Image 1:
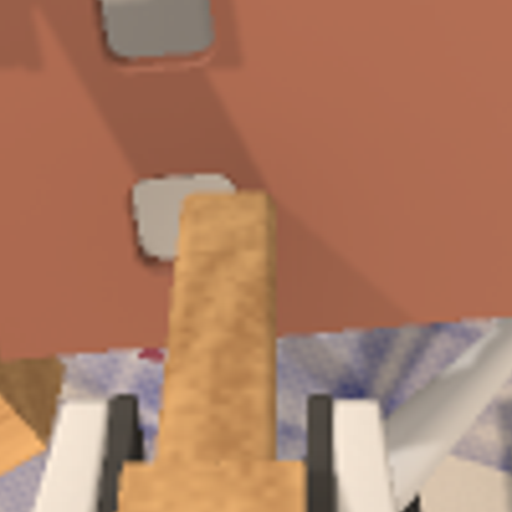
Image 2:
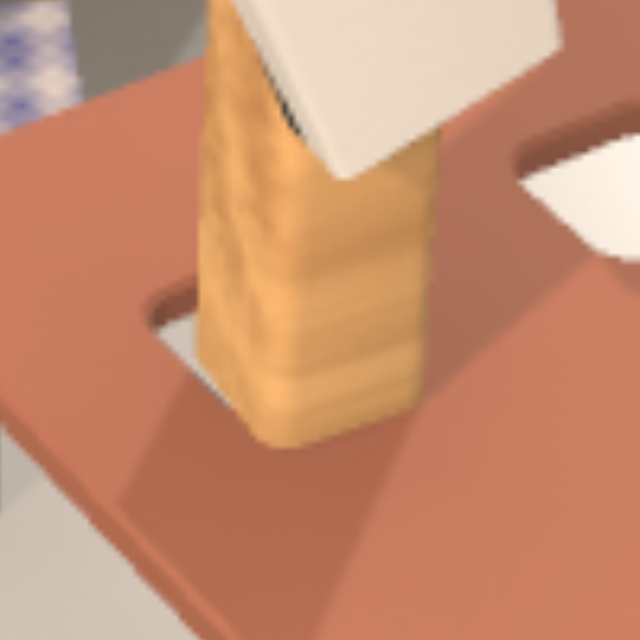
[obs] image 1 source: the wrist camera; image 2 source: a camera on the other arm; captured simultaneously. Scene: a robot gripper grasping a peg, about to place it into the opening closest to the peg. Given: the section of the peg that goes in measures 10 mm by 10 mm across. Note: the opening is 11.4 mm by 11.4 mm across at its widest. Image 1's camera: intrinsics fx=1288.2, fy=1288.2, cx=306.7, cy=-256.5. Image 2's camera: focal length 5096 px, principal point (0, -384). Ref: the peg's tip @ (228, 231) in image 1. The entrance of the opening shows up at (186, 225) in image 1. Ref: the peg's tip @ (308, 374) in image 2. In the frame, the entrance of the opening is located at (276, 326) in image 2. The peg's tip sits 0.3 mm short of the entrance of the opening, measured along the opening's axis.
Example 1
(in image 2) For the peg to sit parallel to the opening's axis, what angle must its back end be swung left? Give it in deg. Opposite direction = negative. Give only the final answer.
1

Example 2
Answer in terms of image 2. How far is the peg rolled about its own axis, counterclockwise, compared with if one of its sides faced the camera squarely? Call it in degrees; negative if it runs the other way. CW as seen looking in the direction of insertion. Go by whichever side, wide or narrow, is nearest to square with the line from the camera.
31

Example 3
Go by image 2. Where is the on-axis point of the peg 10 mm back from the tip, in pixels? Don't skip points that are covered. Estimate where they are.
(315, 232)

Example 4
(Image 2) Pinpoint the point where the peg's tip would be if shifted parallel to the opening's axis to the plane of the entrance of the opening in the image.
(308, 378)

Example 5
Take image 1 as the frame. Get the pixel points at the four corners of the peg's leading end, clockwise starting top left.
(180, 191), (275, 189), (275, 269), (183, 271)

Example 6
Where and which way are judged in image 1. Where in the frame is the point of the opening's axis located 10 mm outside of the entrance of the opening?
(177, 288)

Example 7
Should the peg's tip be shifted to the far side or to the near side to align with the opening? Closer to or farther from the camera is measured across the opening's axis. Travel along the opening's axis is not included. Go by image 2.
far side

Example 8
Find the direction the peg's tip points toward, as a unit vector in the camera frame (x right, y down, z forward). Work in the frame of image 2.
[-0.01, 0.84, 0.55]

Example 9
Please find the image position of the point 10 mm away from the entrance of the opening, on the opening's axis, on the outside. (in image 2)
(280, 182)

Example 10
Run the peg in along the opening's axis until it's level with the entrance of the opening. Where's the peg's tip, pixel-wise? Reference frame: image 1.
(228, 229)

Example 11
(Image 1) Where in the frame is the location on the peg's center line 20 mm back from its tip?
(222, 369)

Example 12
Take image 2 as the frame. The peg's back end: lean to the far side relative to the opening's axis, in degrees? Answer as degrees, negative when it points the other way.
-1
